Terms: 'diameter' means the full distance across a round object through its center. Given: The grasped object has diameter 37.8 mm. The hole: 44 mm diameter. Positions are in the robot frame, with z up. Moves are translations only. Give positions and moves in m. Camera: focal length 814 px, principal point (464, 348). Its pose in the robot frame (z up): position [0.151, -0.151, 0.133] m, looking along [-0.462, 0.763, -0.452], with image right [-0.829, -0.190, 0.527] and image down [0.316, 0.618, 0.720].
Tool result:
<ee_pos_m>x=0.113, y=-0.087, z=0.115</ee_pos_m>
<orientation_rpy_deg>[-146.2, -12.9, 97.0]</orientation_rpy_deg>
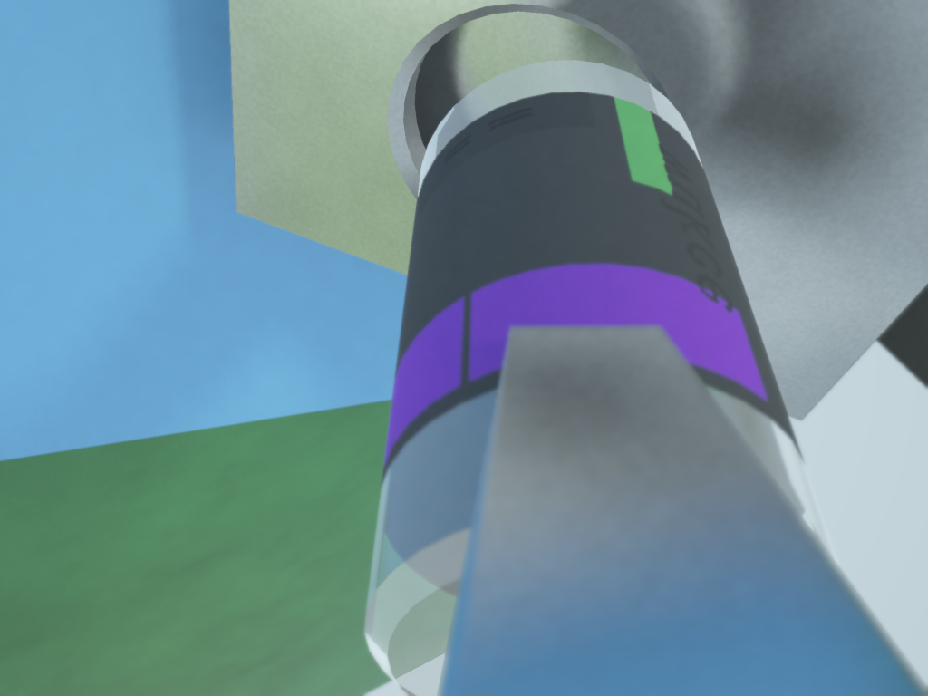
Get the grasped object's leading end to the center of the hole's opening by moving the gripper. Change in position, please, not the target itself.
x=-0.009, y=0.009, z=-0.016
